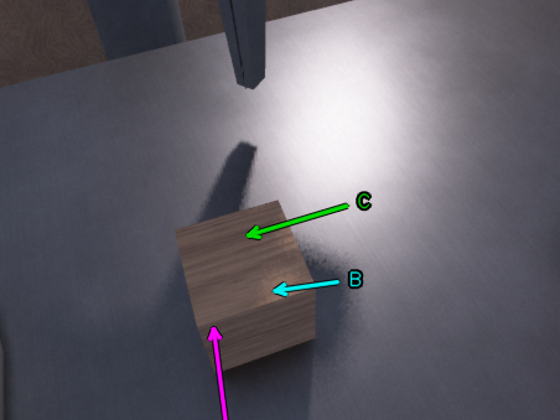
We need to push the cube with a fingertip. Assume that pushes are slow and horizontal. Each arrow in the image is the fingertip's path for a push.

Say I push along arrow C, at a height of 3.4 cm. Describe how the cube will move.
It slides, and turns counterclockwise by about 30° (seen from above).
